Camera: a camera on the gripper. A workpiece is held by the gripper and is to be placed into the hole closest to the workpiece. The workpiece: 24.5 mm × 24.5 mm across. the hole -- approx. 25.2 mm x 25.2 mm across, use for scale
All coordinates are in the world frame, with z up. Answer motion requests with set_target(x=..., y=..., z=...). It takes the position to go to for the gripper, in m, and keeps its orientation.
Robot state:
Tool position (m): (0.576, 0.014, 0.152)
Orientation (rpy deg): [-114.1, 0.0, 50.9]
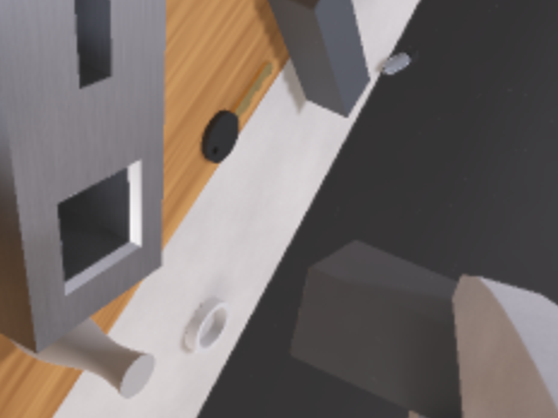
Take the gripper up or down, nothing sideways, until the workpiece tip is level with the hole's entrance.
set_target(x=0.576, y=0.014, z=0.089)
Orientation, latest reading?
[-114.1, 0.0, 50.9]
